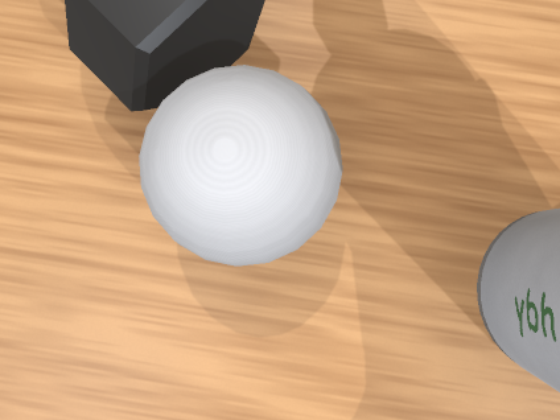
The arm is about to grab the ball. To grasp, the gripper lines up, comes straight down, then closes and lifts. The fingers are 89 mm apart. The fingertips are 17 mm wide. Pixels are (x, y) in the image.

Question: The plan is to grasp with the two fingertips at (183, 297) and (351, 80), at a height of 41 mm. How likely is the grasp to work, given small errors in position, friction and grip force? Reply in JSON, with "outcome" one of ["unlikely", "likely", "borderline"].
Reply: {"outcome": "likely"}
